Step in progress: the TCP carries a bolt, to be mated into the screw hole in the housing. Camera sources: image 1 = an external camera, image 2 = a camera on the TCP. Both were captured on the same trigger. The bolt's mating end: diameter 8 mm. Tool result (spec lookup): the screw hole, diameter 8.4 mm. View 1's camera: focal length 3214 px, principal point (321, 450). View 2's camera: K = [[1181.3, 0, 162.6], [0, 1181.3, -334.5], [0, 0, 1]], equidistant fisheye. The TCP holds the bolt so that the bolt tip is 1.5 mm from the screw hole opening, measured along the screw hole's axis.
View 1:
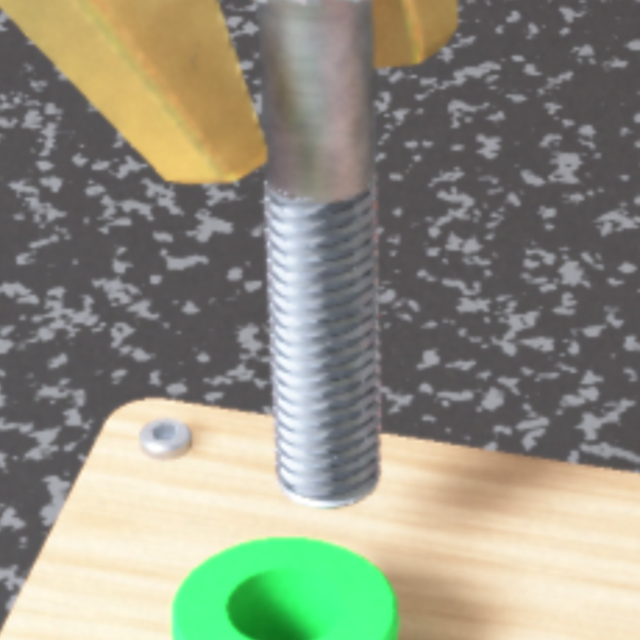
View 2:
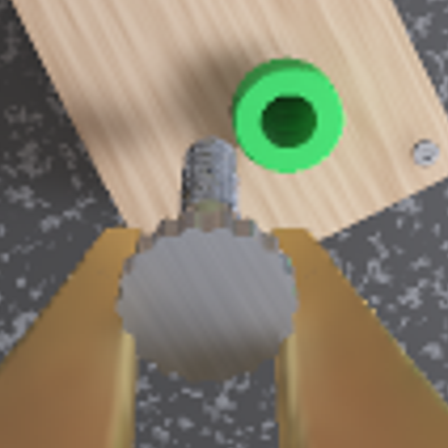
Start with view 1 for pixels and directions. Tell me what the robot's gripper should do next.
Tilt the bolt's tail end 2.4 deg toward the viewer, pivoting on its tip. Shift the bolt 3.4 mm to the left and 12.4 mm toward the viewer. Then slide it straight in.

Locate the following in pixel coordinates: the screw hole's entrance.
(284, 607)

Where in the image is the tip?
(328, 479)

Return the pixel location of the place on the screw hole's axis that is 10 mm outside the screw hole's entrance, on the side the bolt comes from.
(282, 500)

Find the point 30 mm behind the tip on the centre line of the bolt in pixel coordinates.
(318, 132)

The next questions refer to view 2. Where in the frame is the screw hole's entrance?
(289, 121)

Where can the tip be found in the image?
(210, 161)

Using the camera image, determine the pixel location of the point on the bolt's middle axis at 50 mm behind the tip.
(207, 306)

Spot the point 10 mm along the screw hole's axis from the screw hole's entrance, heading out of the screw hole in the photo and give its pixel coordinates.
(295, 139)

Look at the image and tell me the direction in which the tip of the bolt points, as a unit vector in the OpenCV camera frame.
[0.04, 0.10, 0.99]

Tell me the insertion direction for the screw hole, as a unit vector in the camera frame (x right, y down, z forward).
[0.02, 0.13, 0.99]

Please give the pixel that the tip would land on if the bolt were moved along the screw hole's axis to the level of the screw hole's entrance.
(210, 159)

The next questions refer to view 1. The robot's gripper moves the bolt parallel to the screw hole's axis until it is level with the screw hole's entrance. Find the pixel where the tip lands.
(328, 494)
